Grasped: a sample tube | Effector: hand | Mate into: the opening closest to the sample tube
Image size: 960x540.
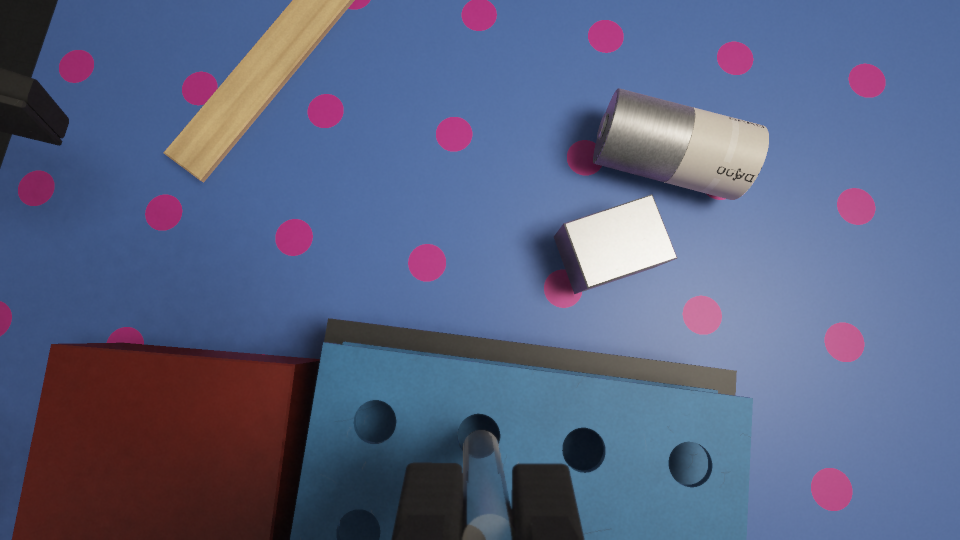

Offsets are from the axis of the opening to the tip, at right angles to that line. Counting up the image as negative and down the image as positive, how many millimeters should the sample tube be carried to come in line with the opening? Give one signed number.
-0.9 mm
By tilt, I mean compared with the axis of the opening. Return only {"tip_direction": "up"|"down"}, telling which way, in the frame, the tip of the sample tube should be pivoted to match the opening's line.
{"tip_direction": "down"}
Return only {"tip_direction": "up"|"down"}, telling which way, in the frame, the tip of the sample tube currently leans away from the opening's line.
{"tip_direction": "up"}
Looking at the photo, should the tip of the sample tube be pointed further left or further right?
It should be pointed further right.
